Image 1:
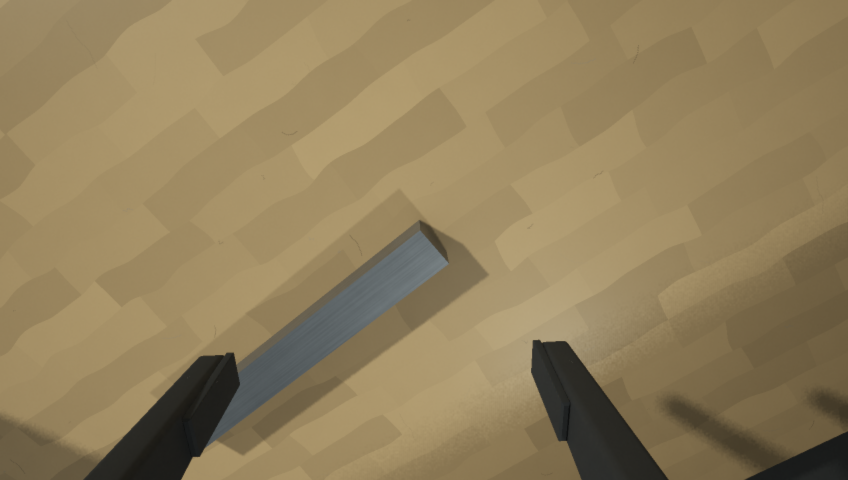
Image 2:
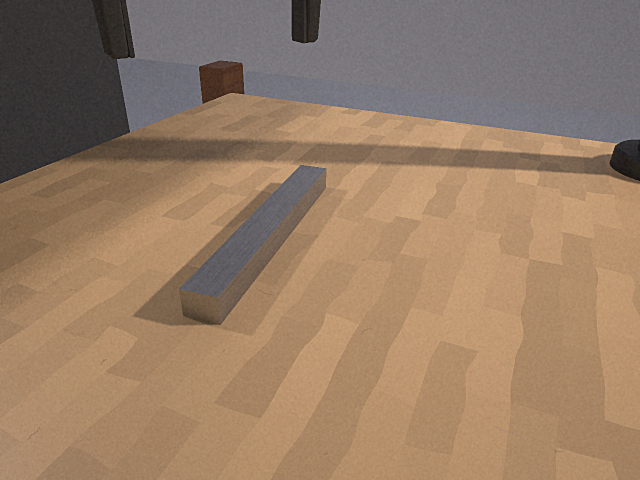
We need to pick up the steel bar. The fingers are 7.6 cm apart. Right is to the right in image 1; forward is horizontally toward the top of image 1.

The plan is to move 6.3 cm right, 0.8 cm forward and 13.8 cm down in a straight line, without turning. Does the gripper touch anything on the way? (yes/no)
no
